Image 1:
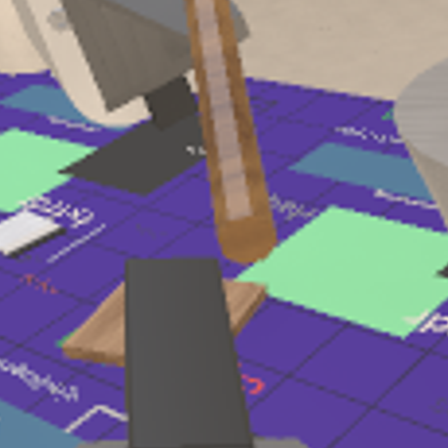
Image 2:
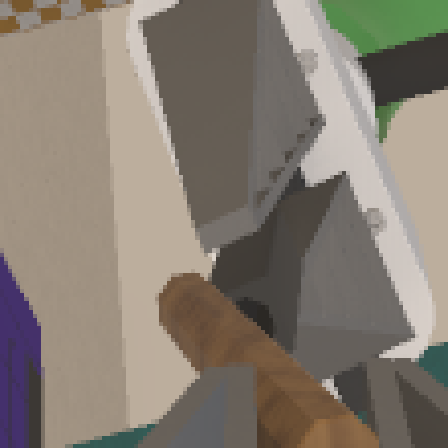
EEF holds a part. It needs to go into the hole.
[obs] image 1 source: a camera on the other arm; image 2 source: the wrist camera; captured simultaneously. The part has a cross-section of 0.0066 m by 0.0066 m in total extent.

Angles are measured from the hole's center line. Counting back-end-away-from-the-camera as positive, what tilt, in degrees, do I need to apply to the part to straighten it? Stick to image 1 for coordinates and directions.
17.0 degrees
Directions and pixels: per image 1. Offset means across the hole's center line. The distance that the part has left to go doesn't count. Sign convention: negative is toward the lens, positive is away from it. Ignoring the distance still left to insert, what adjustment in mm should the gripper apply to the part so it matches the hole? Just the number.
-3
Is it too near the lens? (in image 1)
No
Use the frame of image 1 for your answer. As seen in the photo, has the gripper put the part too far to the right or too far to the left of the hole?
It has put it too far to the right.
